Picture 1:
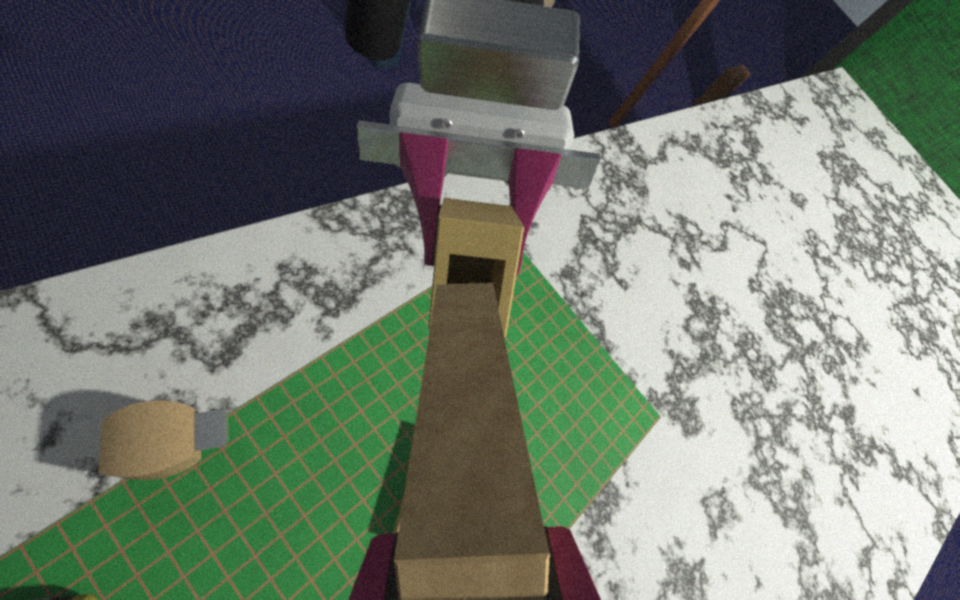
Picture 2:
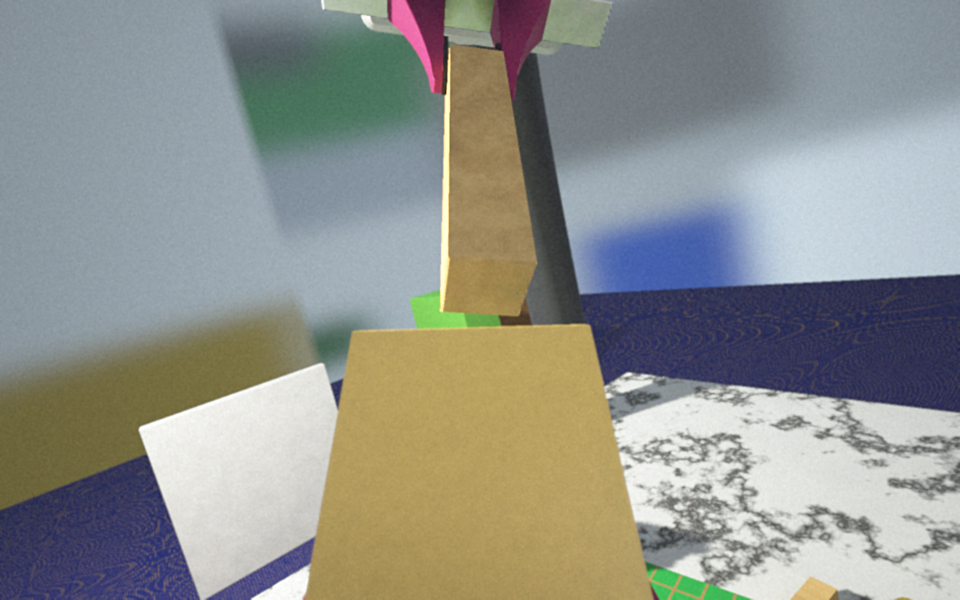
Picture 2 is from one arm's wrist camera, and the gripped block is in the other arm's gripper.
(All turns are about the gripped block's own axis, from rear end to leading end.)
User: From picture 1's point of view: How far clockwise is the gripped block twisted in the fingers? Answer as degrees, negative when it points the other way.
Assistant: 0.0
